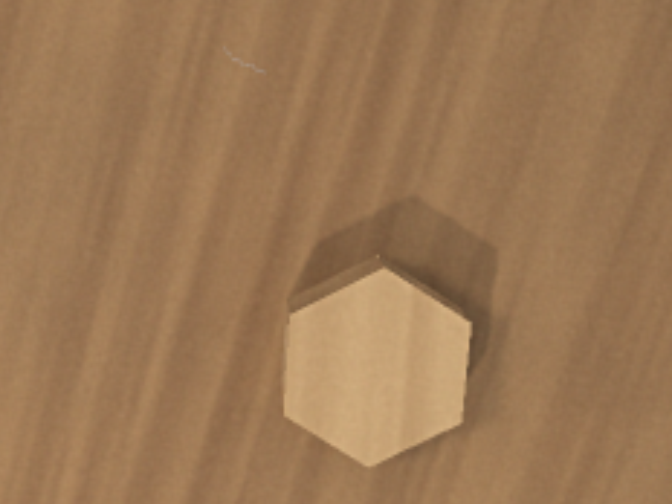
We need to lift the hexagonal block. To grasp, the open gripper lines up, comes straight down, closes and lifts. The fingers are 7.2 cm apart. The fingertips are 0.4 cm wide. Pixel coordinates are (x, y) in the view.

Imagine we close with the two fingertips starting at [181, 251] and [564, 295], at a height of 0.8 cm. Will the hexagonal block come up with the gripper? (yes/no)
no
